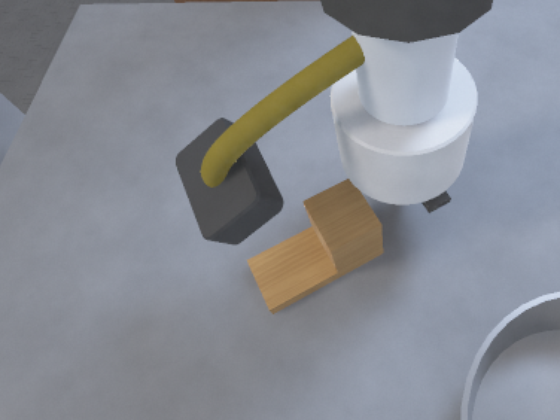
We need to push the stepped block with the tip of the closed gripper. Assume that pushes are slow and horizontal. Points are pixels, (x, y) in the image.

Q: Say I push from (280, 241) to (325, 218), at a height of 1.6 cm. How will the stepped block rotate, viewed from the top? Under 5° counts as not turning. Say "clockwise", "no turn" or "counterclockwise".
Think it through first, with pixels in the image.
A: In the image, it goes mostly right.
The center of mass is at (333, 238).
The push's line passes above the center of mass.
Pushing right, above the center of mass, turns it clockwise.
Answer: clockwise
